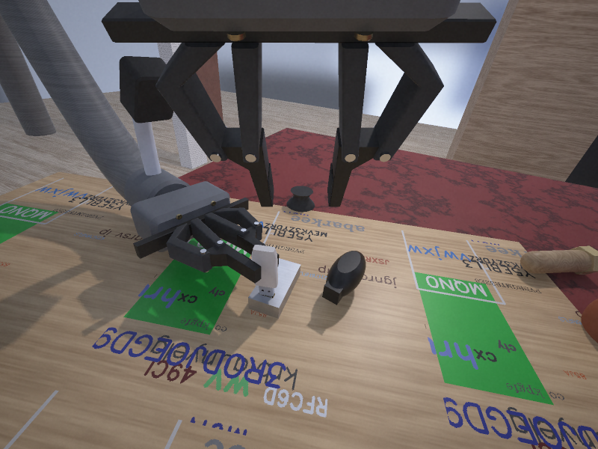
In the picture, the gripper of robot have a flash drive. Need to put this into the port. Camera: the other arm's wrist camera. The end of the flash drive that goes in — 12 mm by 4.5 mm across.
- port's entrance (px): [267, 293]
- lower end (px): [267, 293]
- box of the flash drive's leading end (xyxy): [259, 290, 274, 296]
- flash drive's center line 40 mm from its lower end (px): [264, 258]
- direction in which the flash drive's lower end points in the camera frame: [-0.04, 0.81, 0.58]
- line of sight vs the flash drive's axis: 40.3°
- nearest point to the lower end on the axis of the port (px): [267, 293]
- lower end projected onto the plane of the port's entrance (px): [267, 293]
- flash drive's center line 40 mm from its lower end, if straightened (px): [267, 257]

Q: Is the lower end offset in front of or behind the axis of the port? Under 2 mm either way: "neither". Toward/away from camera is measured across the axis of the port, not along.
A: neither

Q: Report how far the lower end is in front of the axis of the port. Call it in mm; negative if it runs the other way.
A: 0.0

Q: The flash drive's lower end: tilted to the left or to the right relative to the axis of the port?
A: right

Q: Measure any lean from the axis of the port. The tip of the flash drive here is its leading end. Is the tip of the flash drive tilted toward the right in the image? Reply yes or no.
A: yes

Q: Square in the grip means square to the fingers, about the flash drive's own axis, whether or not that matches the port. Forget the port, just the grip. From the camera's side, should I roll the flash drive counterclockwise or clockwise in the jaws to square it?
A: clockwise

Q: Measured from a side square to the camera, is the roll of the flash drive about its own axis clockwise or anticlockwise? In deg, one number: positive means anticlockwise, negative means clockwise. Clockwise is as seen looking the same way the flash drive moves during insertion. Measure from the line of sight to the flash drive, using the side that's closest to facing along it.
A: -18.9

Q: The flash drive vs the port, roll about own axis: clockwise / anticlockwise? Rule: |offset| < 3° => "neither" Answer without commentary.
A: anticlockwise
